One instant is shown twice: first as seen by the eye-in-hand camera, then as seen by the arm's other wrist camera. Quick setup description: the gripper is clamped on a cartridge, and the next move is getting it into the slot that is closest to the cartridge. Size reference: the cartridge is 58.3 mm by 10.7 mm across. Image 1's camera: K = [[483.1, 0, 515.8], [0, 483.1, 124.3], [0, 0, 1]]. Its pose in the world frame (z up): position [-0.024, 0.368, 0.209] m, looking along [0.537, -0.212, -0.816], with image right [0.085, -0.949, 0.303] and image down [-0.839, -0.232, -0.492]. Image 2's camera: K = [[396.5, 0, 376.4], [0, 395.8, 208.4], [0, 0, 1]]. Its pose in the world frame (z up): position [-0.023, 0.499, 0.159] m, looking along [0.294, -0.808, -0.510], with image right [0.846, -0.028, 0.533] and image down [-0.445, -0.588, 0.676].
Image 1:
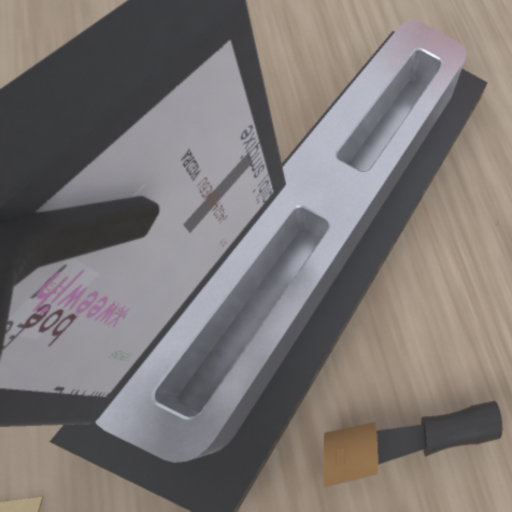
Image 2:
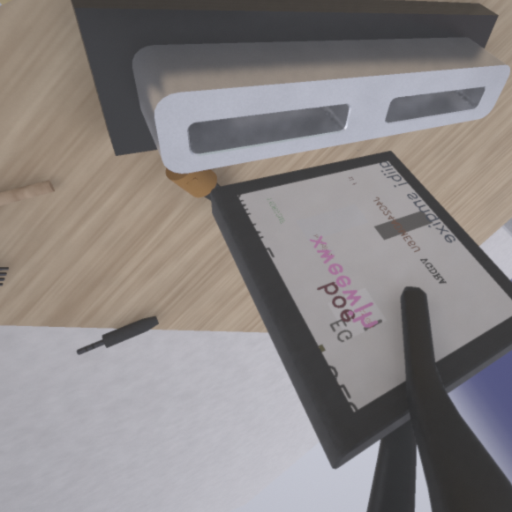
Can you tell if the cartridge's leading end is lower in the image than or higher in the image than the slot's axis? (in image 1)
Lower

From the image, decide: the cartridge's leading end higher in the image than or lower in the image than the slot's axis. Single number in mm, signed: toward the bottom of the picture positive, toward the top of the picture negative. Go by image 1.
2.1

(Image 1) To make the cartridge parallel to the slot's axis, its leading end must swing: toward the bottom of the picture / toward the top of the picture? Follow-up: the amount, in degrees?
0°

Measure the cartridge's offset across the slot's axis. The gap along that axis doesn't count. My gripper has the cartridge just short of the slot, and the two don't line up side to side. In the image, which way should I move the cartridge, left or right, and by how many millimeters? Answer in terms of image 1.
Right, 8.6 mm

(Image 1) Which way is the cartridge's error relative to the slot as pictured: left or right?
Left
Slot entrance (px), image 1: (251, 299)
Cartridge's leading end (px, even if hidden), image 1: (184, 274)
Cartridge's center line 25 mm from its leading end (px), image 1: (149, 242)
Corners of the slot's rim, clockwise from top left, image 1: (297, 203), (332, 222), (193, 420), (148, 398)
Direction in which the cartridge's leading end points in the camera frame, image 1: [-0.30, 0.49, 0.82]
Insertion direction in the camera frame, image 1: [-0.30, 0.49, 0.82]
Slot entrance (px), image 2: (277, 128)
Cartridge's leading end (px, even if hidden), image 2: (311, 179)
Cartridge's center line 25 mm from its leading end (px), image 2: (352, 238)
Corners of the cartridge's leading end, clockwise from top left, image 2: (211, 188), (391, 150), (384, 172), (213, 214)
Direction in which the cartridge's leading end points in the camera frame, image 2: [-0.53, -0.68, 0.51]
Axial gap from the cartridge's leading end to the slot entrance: 36.0 mm
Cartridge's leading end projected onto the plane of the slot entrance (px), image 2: (264, 113)
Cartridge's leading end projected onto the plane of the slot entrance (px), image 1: (217, 305)
